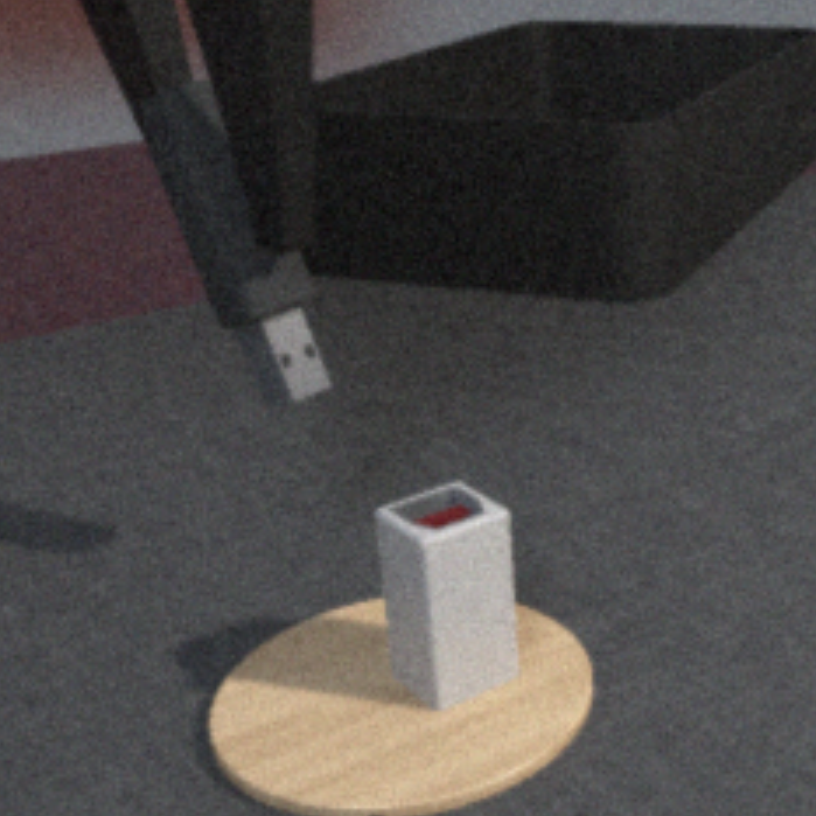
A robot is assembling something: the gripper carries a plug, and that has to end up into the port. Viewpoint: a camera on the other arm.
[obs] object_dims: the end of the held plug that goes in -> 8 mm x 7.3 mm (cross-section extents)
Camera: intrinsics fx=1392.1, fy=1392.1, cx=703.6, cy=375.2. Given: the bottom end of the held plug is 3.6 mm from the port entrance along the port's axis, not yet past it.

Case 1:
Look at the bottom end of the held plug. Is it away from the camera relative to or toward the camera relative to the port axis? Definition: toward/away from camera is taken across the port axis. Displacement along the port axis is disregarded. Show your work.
Tip at (302, 396), port at (441, 509)
Gap along the axis ≈ 3.6 mm
Pushed straight in, it lands at (306, 421)
Its miss has a component of 102.3 px away from the camera
Scale that way ≈ 3.17 px/mm
Offset = 102.3 / 3.17 = 32.3 mm
So: away

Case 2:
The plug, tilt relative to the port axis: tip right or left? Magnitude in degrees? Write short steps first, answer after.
Tip at (302, 396)
30 mm back along its center line: (217, 184)
If it were straight, that would be at (276, 178)
The difference has a component of 62.3 px left
At about 8.1 px/mm, that's 62.3 / 8.1 = 7.7 mm
Its top leans asin(7.7 / 30) = 15° that way, so its tip points right
So: right, 15°

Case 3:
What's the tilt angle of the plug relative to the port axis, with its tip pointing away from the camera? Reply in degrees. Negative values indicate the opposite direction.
-13

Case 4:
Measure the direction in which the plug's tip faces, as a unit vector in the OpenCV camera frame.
[0.31, 0.93, 0.20]

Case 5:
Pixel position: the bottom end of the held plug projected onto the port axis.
(439, 481)
